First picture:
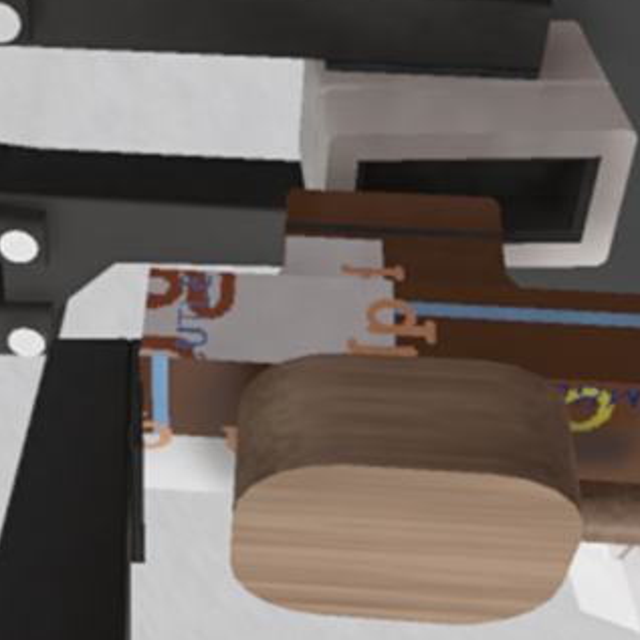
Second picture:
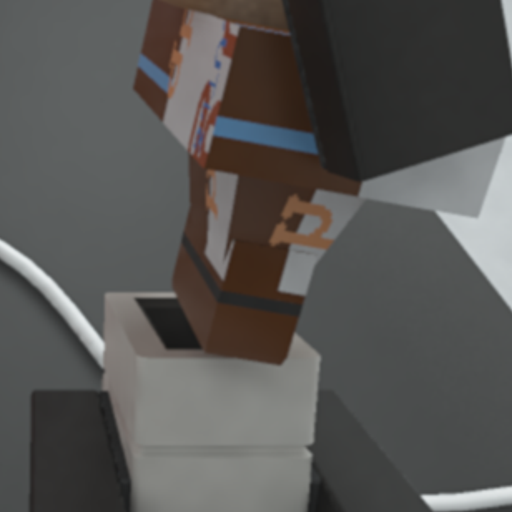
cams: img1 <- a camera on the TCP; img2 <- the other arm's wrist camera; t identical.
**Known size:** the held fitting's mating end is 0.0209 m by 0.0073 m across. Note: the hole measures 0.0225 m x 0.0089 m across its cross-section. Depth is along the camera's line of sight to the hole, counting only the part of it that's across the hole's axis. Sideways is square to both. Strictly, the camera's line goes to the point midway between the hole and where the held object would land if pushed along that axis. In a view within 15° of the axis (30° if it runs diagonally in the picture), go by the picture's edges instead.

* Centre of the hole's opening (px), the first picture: (472, 202)
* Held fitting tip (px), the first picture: (387, 217)
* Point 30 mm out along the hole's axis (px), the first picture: (538, 402)
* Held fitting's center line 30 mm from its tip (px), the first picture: (396, 459)
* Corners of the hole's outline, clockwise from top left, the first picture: (366, 168), (590, 164), (573, 235), (359, 238)
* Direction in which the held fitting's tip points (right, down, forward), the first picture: [0.10, -0.76, 0.64]
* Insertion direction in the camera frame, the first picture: [0.00, -0.64, 0.77]
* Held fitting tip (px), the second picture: (222, 323)
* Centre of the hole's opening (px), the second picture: (200, 321)
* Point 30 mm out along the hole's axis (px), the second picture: (215, 21)
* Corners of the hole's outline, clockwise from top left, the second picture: (143, 299), (221, 299), (268, 347), (175, 347)
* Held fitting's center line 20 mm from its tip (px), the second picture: (277, 118)
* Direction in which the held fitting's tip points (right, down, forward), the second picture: [-0.18, 0.92, 0.36]
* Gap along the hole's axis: 2 mm
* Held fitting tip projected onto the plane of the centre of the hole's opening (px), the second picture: (221, 341)
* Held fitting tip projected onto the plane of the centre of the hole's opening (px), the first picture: (385, 207)
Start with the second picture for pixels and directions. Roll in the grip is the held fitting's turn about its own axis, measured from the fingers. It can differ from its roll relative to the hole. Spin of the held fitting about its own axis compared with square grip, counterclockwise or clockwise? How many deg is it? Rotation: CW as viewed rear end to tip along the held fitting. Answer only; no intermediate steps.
Counterclockwise, 1°
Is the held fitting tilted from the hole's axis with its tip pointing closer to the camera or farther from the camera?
Farther
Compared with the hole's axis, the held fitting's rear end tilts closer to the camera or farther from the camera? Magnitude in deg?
Closer, 4°
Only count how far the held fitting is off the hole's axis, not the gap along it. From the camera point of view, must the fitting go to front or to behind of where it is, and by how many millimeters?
To behind, 9 mm
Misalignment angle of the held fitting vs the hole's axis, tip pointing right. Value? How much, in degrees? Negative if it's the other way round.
-11
